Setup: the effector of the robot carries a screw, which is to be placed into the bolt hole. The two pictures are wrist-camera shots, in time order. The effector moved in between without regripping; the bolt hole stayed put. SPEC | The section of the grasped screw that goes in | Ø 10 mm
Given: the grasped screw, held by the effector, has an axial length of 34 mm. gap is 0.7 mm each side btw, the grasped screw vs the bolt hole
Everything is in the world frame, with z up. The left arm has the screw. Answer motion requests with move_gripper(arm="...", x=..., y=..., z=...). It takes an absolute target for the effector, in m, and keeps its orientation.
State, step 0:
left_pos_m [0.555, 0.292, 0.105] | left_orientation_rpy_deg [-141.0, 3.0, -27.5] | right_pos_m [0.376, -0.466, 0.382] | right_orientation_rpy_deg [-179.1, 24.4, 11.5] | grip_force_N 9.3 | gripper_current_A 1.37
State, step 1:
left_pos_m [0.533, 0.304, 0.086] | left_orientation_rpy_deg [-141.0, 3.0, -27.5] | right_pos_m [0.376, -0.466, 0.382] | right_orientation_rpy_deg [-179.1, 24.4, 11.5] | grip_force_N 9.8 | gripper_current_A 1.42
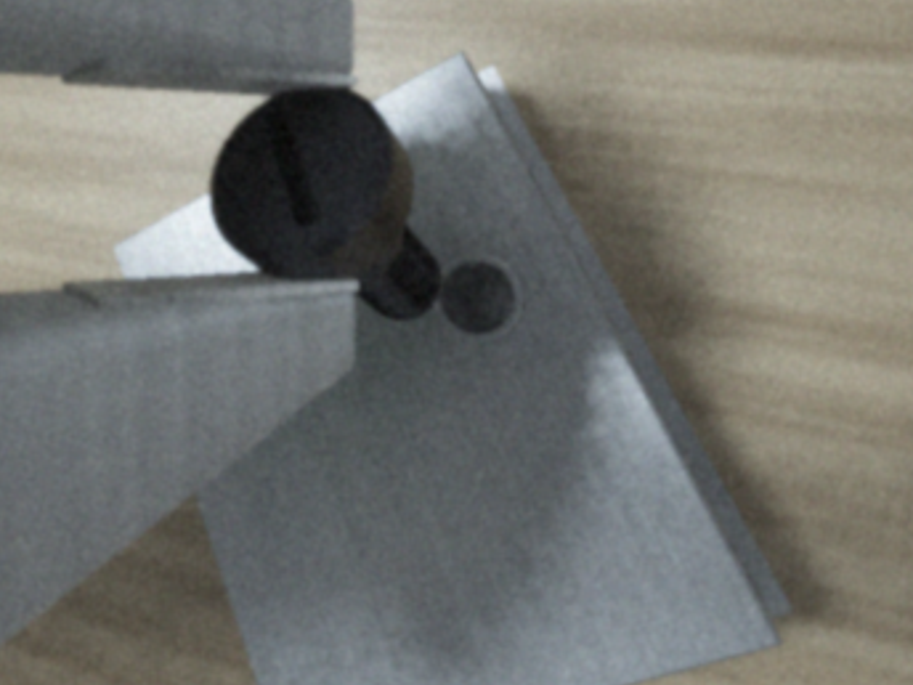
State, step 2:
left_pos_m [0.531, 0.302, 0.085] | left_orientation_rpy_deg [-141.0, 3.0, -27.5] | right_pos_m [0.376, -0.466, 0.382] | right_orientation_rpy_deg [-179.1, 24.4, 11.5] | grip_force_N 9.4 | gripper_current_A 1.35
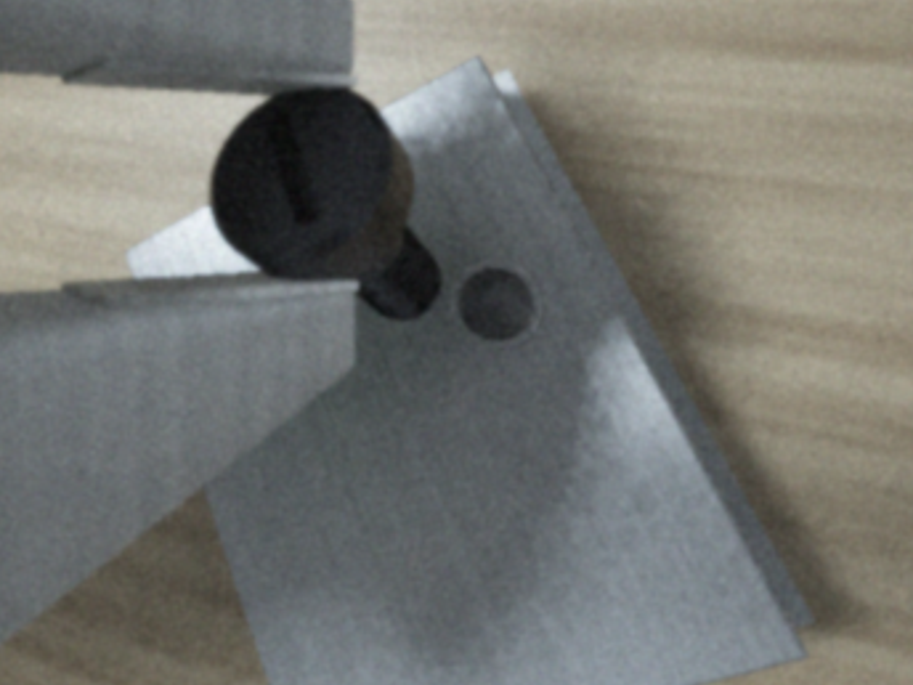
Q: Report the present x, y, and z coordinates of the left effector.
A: [0.531, 0.302, 0.085]
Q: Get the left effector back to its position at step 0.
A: move_gripper(arm="left", x=0.555, y=0.292, z=0.105)
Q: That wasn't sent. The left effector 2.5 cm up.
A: move_gripper(arm="left", x=0.531, y=0.302, z=0.110)
